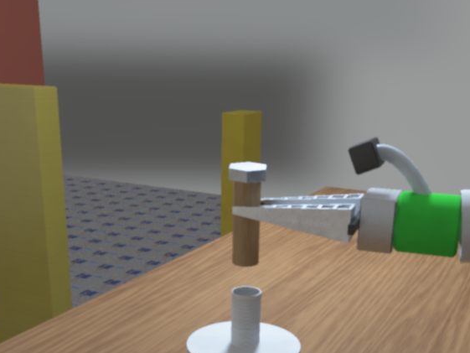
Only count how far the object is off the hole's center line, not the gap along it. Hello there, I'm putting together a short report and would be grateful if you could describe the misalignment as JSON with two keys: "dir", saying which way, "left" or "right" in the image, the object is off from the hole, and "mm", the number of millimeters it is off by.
{"dir": "left", "mm": 2.0}
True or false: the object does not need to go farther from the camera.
True
